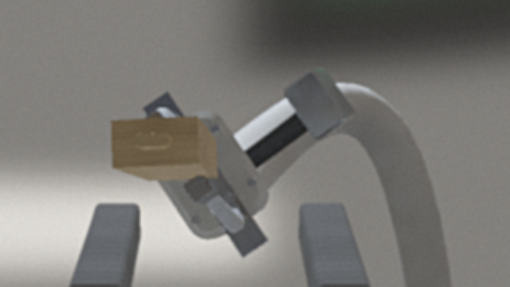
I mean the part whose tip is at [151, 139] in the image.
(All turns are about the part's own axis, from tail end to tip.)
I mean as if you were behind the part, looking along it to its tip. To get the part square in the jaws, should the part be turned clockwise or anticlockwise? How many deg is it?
32° clockwise
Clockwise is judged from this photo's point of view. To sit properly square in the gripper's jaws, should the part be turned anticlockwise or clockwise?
Anticlockwise
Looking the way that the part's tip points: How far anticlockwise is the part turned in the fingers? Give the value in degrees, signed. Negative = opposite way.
32
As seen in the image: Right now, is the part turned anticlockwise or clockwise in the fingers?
Clockwise
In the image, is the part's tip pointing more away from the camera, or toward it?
Toward
